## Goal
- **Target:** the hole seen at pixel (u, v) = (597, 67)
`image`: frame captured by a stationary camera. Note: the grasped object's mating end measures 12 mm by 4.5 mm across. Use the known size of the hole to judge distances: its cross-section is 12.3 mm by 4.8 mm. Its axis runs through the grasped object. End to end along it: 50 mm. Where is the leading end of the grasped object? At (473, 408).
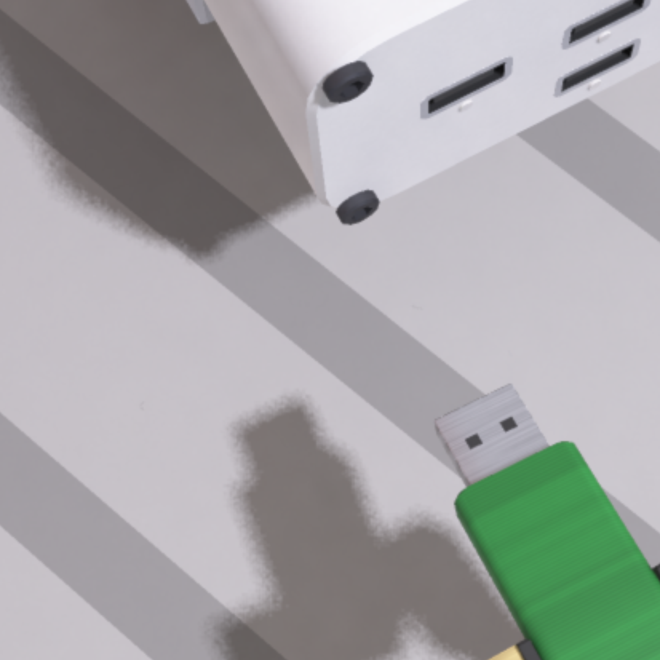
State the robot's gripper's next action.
Tilt the grasped object's back end 14.5 degrees to the far side, pivoting on its tip. Shift the grasped object 40.5 mm right and 13.1 mm to the far side. Then push it straight in.
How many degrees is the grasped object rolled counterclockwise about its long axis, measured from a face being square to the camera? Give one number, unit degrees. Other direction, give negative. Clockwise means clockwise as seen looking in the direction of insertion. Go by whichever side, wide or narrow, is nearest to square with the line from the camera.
-9.7
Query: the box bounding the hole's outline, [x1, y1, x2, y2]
[560, 42, 634, 92]
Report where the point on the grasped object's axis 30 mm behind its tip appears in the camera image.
(578, 587)
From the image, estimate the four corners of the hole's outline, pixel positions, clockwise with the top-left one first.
(563, 78), (634, 42), (630, 57), (560, 92)
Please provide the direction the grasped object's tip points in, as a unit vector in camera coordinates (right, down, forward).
[-0.43, -0.73, 0.53]
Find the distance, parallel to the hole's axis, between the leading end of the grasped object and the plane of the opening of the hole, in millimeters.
37.7 mm
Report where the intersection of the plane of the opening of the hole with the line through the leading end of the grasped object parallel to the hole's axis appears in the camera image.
(344, 187)
